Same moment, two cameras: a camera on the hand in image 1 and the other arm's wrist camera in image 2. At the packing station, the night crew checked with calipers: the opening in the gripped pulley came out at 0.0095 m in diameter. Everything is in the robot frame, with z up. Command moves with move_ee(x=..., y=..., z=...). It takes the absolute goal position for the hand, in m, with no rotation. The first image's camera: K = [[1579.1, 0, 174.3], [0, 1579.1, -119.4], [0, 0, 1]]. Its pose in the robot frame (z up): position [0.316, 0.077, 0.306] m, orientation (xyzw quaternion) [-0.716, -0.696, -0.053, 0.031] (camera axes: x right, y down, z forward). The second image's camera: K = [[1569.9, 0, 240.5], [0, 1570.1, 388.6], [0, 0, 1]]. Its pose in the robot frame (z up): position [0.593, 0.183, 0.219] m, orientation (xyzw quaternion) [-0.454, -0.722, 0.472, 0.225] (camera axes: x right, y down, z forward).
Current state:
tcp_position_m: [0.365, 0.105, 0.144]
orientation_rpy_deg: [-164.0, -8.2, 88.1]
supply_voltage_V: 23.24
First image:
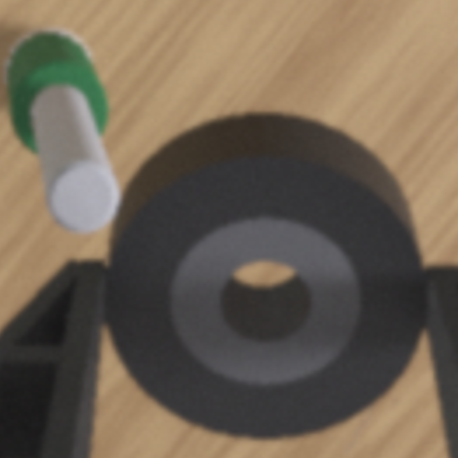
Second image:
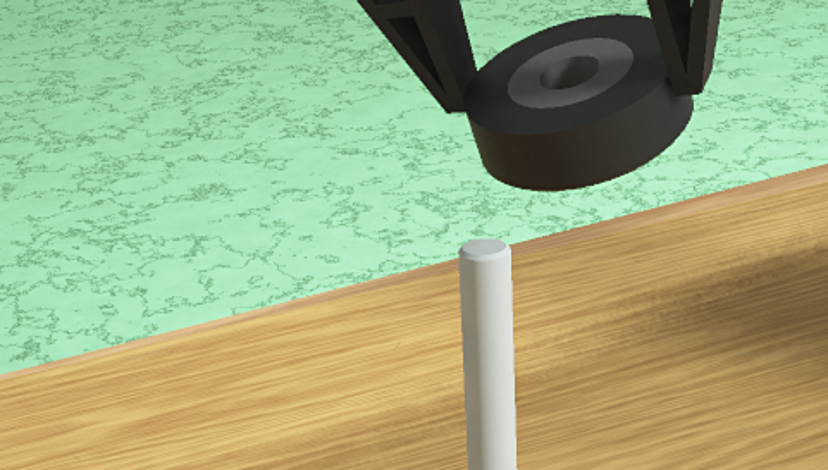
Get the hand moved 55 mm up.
move_ee(x=0.365, y=0.105, z=0.199)
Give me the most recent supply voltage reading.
23.24 V
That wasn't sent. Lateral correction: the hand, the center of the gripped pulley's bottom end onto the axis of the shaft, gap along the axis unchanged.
move_ee(x=0.364, y=0.087, z=0.144)
